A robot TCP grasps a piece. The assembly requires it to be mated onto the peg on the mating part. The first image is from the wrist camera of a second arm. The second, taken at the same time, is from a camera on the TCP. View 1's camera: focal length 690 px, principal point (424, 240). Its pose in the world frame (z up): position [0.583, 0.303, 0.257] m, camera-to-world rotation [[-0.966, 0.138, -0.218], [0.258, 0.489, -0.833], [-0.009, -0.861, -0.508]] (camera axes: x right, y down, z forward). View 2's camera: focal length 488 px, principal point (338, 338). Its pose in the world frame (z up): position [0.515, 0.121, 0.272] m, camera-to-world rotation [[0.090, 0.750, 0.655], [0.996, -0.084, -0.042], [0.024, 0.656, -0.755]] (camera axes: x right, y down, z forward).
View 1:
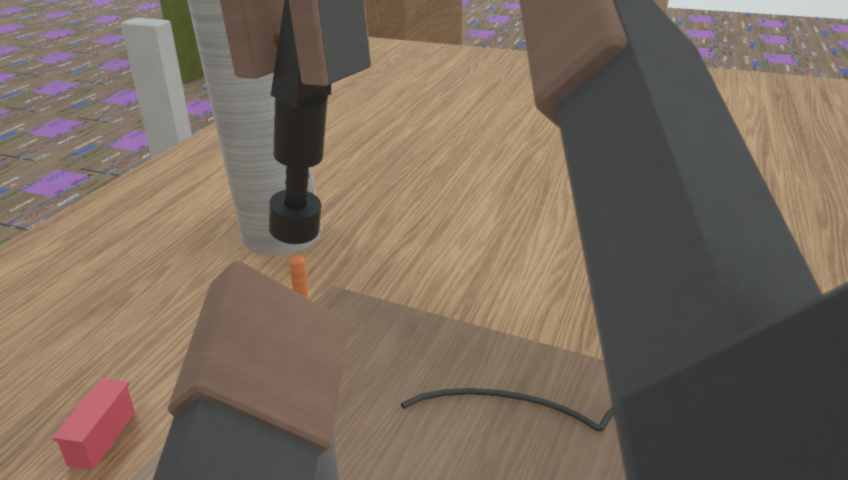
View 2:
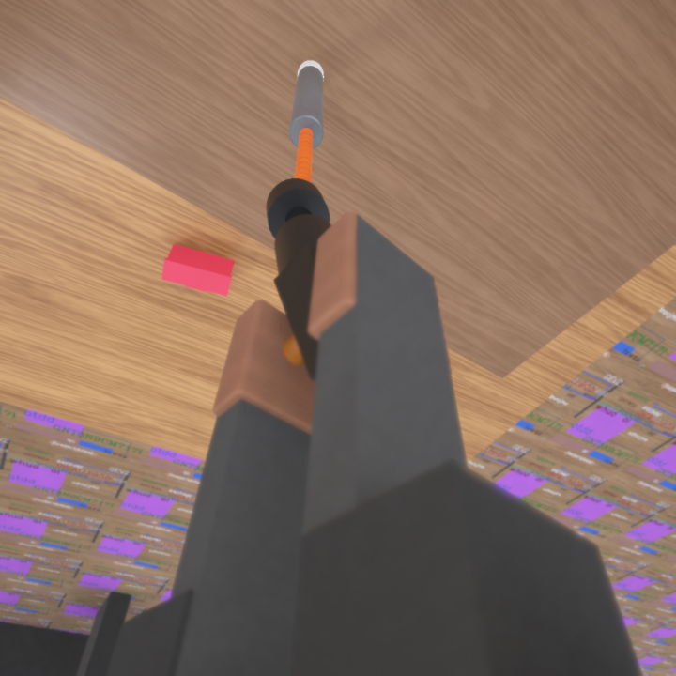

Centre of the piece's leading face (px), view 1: (294, 229)
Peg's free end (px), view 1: (296, 257)
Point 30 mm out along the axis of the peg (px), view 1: (286, 173)
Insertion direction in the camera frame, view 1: [0.01, 0.86, 0.51]
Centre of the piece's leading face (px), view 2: (295, 207)
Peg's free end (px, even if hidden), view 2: (301, 193)
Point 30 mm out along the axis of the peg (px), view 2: (297, 246)
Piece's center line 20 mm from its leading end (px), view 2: (303, 233)
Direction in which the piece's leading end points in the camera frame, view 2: [-0.17, -0.53, 0.83]
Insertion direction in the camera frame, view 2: [-0.02, -0.66, 0.75]
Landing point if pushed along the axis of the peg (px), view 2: (296, 192)
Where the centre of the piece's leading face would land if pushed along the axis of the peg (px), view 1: (297, 255)

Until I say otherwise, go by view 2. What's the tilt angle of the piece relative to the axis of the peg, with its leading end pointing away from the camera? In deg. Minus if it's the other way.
9

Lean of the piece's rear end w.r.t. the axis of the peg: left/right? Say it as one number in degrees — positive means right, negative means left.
7

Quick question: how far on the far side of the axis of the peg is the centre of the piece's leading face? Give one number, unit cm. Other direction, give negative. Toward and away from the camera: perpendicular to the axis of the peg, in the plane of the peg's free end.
-0.01

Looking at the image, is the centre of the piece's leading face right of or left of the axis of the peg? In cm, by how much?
0.15 cm left

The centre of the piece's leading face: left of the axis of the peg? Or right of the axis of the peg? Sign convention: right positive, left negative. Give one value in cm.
-0.15
